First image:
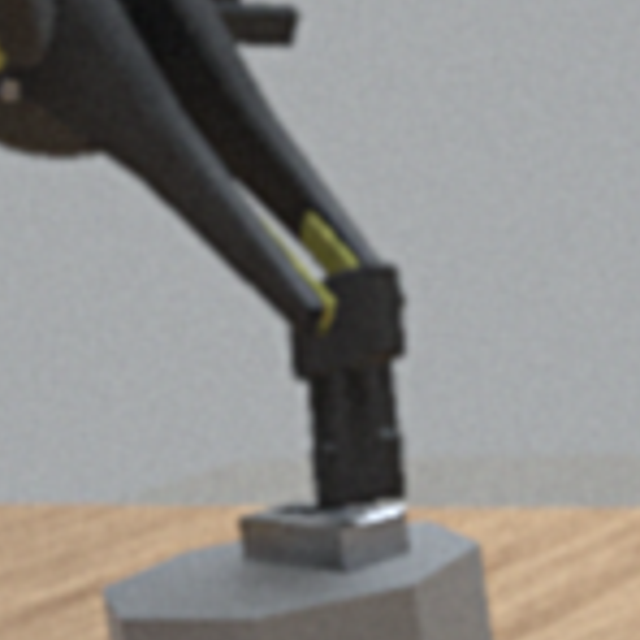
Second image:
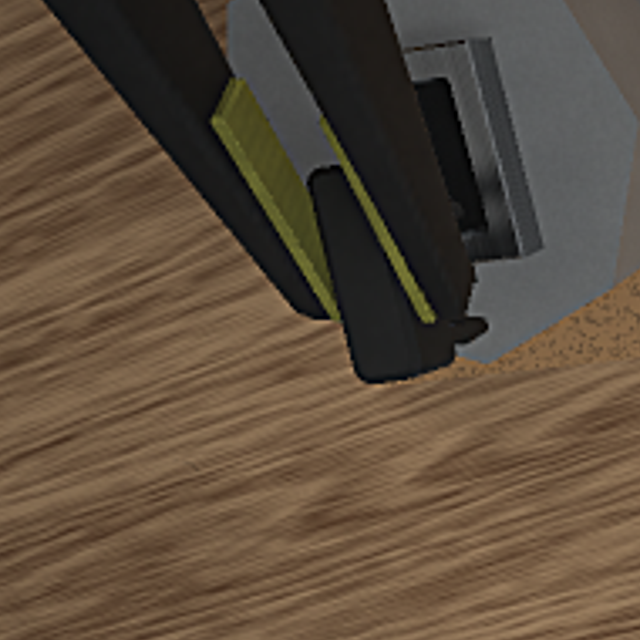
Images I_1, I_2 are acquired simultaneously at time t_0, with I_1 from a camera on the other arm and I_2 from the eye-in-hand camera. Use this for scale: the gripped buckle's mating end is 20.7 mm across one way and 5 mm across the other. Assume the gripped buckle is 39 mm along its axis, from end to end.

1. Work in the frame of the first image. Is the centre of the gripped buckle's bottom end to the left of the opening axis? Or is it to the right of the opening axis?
right

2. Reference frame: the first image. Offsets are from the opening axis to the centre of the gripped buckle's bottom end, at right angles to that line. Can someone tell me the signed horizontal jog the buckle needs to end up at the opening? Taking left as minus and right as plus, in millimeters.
-7.2 mm

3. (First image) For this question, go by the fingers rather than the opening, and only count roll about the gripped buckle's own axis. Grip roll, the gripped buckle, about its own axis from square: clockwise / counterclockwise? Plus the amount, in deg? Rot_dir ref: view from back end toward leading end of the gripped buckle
8° counterclockwise

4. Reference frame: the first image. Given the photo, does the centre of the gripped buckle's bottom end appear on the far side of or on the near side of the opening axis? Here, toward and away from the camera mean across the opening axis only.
near side

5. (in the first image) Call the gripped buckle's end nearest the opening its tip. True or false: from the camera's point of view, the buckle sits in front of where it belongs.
True

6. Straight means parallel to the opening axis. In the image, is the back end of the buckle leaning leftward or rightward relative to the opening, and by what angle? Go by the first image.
Rightward, 3°

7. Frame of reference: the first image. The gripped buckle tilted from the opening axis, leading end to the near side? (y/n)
yes
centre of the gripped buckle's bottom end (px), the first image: (360, 506)
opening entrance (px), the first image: (318, 511)
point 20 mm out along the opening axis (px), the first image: (302, 398)
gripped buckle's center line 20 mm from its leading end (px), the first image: (350, 387)
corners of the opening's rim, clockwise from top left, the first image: (267, 512), (295, 504), (371, 511), (343, 519)
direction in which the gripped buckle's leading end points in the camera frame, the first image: [0.09, 0.98, -0.18]
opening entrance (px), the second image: (450, 159)
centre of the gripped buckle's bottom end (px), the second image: (458, 270)
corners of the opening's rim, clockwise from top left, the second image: (407, 81), (448, 75), (491, 234), (452, 239)
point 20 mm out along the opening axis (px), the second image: (381, 178)
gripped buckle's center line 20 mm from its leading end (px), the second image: (415, 272)
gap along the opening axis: 2.3 mm
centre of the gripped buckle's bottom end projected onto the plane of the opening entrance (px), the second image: (464, 267)
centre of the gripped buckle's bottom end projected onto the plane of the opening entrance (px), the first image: (362, 520)
